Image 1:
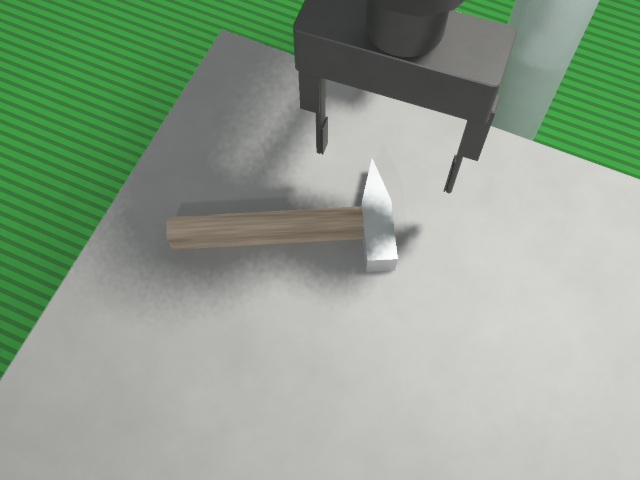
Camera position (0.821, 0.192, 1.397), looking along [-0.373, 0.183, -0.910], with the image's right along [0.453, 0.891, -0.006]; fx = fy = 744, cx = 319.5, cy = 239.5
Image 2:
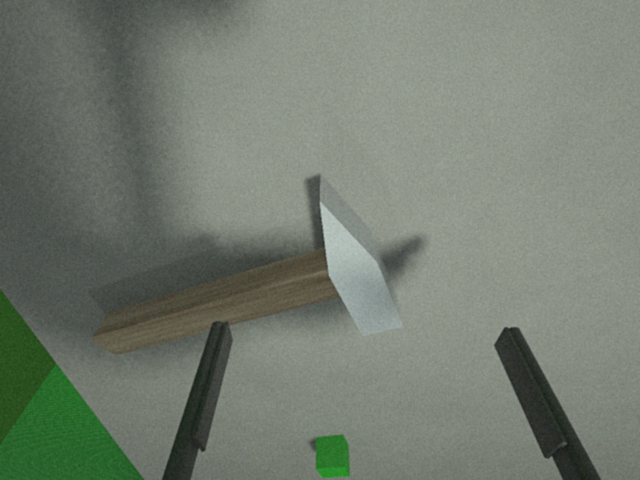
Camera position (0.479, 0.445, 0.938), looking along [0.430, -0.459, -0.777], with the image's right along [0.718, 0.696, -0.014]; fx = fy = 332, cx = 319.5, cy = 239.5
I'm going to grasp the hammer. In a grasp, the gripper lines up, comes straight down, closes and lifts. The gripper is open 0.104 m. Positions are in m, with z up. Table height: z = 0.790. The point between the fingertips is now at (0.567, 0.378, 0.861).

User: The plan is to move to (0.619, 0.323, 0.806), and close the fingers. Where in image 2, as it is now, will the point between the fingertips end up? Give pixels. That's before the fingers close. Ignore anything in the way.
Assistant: (346, 331)

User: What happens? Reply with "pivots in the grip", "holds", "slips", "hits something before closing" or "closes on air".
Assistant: closes on air

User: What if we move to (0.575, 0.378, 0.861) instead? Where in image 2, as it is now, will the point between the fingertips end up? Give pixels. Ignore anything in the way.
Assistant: (378, 342)
